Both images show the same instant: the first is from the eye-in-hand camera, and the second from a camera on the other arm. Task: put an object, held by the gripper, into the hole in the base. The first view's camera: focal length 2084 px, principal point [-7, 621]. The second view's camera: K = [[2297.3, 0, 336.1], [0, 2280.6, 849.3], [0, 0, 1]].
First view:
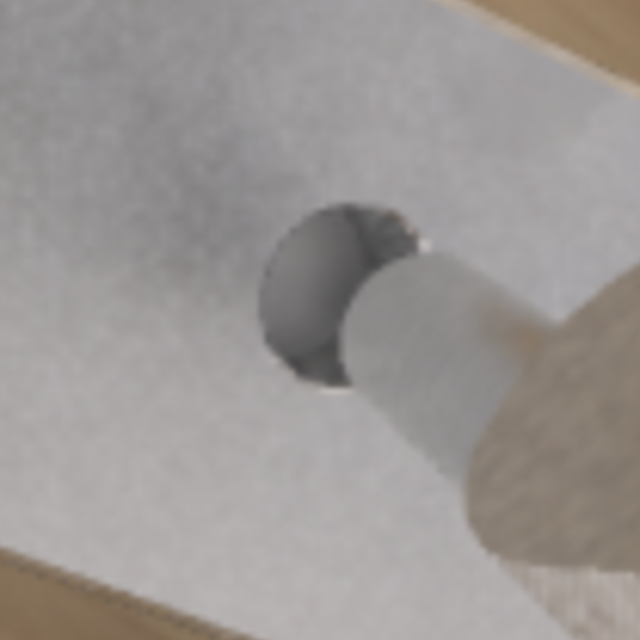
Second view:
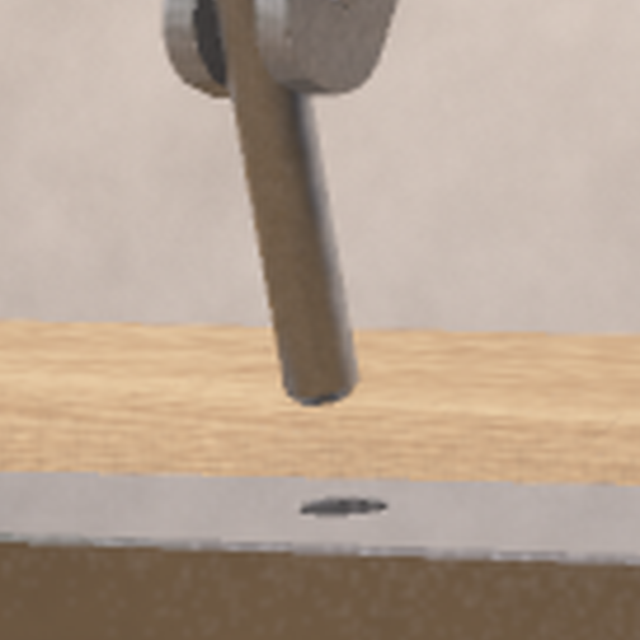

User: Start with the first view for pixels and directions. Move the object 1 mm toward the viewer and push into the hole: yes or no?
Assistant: No. That move goes the wrong way. Swing the object's back end 6 degrees toward the top of the picture and 5 degrees away from the viewer, pivoting on its leading end. Shift the object 1 mm away from the viewer. Then slide it straight in.
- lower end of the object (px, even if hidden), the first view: [414, 330]
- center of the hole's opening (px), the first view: [349, 299]
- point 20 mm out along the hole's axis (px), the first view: [522, 363]
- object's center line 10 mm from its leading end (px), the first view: [481, 383]
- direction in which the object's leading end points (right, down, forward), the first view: [-0.11, -0.36, 0.93]
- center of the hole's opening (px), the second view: [342, 506]
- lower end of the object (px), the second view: [324, 399]
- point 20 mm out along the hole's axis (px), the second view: [334, 317]
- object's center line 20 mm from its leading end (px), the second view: [291, 208]
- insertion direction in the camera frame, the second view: [0.05, 0.94, 0.33]
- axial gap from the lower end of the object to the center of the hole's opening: 11 mm
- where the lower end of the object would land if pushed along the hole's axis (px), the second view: [329, 506]
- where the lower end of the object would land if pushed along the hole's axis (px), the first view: [325, 296]
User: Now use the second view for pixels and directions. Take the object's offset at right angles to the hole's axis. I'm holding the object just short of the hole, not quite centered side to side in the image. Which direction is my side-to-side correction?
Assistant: Rightward.
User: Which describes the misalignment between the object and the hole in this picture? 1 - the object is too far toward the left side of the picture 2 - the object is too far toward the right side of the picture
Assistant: 1
